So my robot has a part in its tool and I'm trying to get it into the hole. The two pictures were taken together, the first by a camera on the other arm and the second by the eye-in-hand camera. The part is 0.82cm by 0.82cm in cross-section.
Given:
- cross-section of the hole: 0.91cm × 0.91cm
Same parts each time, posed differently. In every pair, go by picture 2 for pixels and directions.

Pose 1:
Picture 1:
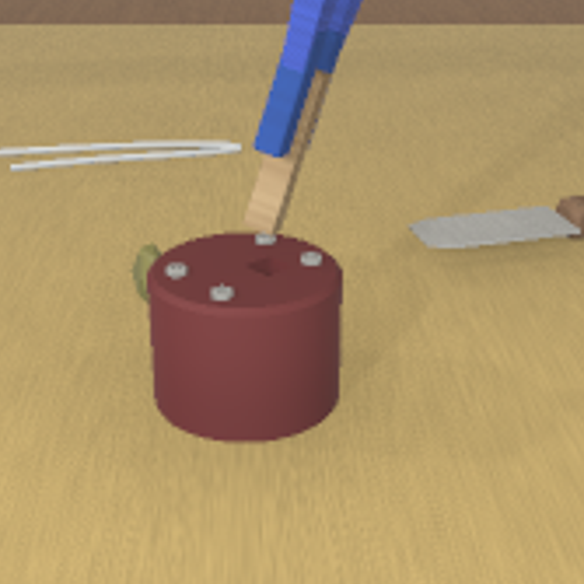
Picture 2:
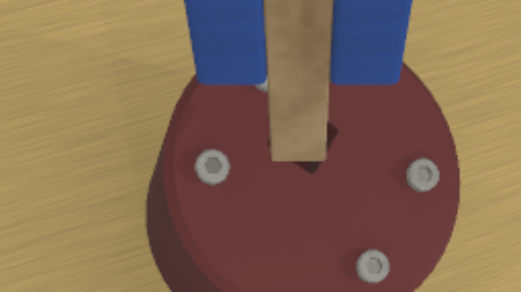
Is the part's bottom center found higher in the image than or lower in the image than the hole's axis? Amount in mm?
Lower, 2.9 mm
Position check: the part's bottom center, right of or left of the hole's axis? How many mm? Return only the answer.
Left, 3.0 mm
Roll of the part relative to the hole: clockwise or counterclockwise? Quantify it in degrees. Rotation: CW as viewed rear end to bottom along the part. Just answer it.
Counterclockwise, 28.3°
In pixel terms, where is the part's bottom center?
[298, 137]

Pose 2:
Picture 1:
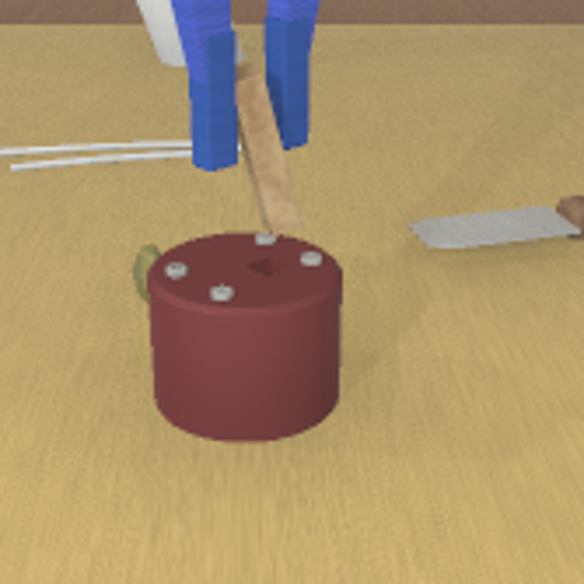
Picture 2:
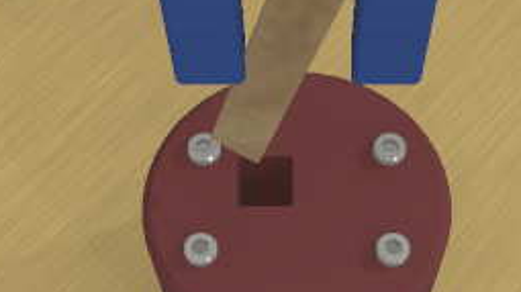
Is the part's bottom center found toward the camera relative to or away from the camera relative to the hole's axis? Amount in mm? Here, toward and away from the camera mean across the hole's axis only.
Away, 2.5 mm
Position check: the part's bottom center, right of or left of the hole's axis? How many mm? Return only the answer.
Left, 2.6 mm
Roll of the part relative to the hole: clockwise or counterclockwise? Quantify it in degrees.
Clockwise, 23.0°
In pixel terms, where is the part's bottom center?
[244, 130]

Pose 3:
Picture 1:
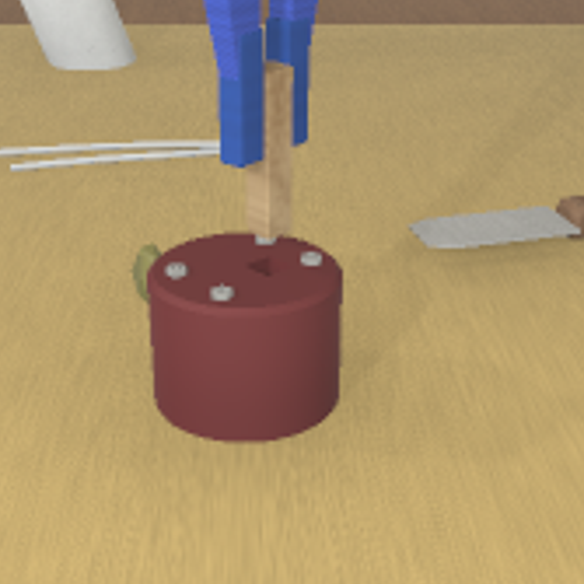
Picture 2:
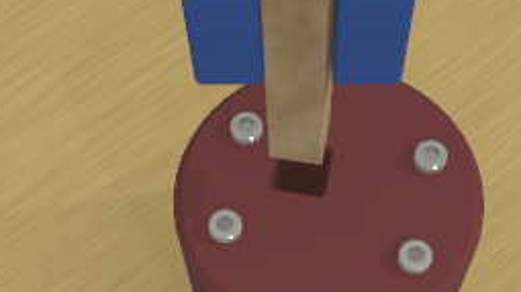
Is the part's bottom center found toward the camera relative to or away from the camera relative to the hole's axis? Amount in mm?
0.0 mm
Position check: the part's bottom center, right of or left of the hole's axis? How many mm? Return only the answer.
Left, 0.3 mm
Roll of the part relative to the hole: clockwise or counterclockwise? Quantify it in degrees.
0.0°
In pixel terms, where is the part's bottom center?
[299, 137]

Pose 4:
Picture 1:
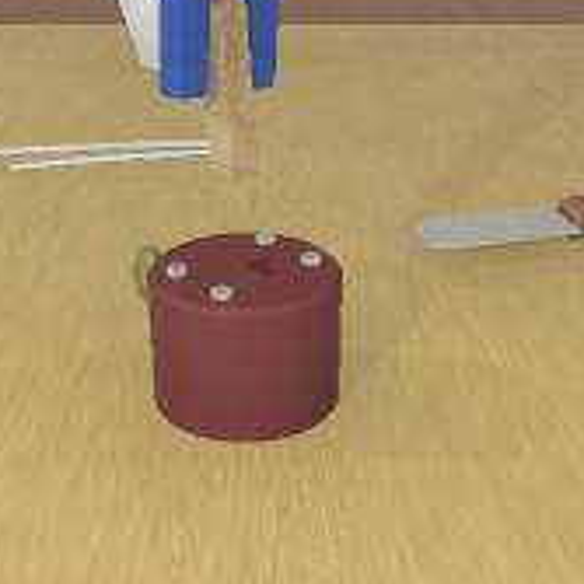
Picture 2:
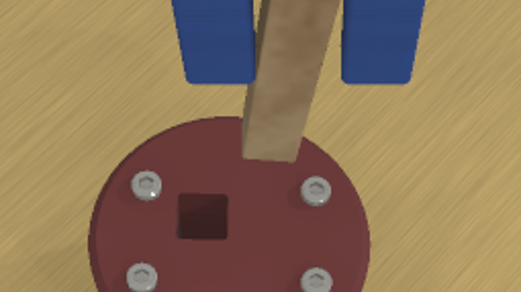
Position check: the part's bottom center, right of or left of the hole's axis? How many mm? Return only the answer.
Right, 10.8 mm
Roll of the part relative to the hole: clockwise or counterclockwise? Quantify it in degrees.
0.0°
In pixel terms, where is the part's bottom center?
[269, 136]

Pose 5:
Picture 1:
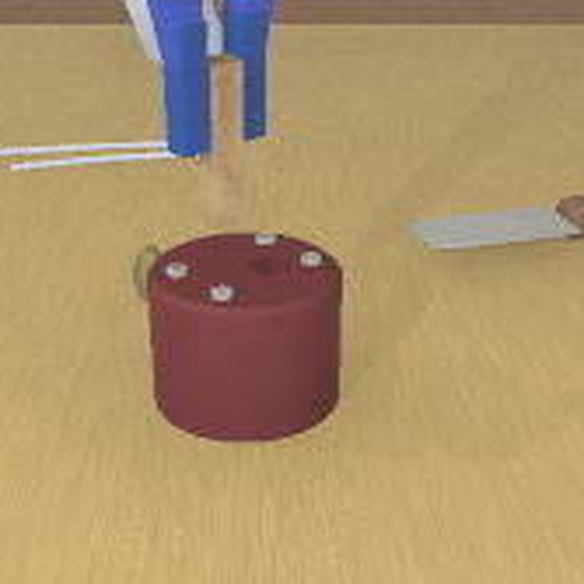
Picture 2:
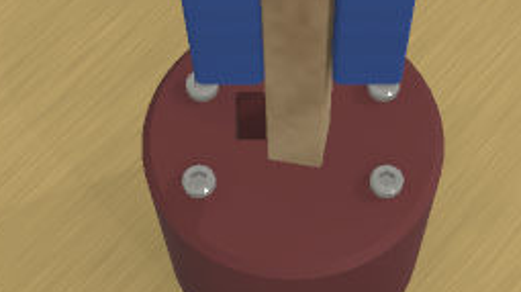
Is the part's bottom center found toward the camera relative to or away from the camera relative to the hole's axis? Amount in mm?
Toward, 11.1 mm
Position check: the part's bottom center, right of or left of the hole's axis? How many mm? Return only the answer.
Right, 5.7 mm
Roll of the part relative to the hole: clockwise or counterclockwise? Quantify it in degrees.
Clockwise, 10.3°
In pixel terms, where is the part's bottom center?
[298, 140]

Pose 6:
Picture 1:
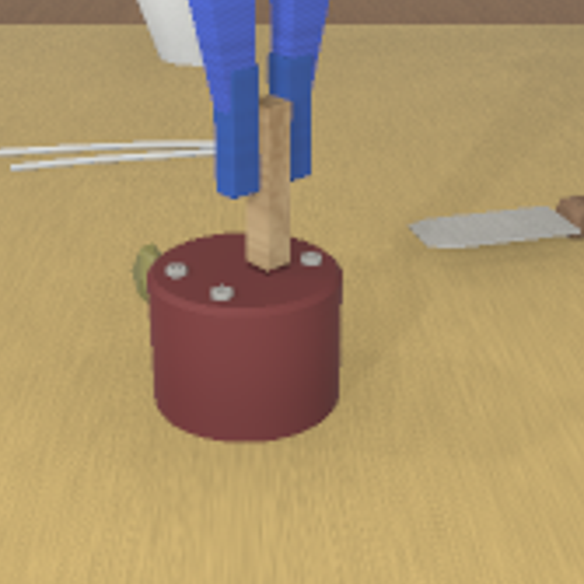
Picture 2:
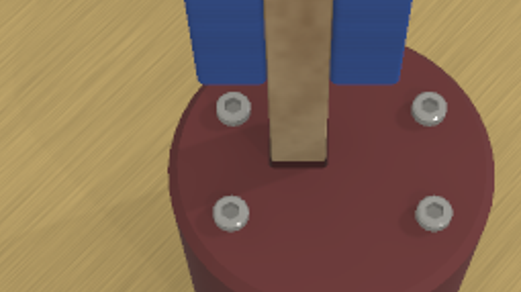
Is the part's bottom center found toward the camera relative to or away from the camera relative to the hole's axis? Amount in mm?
0.0 mm
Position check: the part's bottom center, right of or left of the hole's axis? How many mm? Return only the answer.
0.0 mm
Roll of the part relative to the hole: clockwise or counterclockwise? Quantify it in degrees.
0.0°
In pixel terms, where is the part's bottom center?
[298, 137]
